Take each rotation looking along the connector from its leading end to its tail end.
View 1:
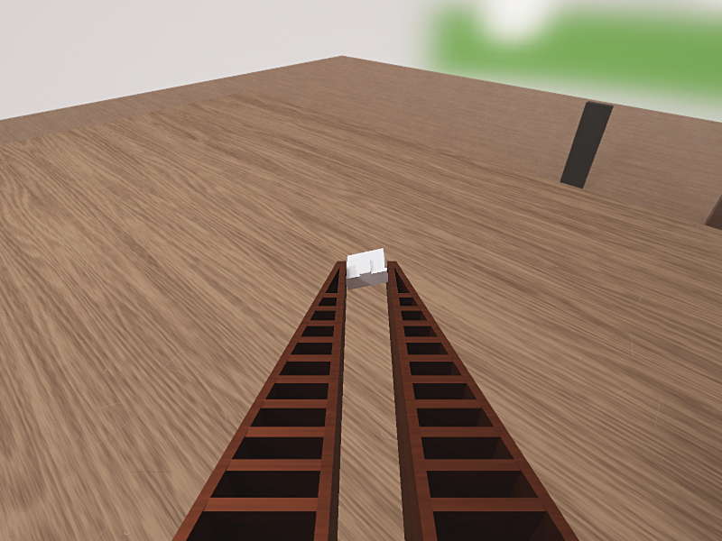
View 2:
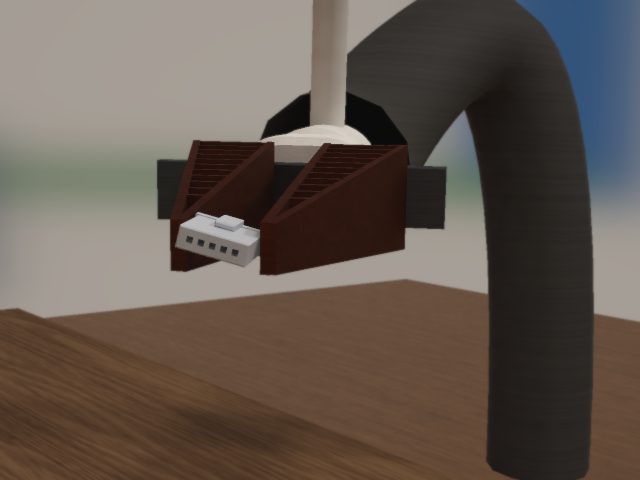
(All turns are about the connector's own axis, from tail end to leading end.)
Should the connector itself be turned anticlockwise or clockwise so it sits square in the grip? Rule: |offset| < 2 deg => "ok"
Anticlockwise
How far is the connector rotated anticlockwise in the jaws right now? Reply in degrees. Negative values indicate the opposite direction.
-14.0
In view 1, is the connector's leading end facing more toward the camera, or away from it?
Away
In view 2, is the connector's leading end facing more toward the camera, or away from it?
Toward
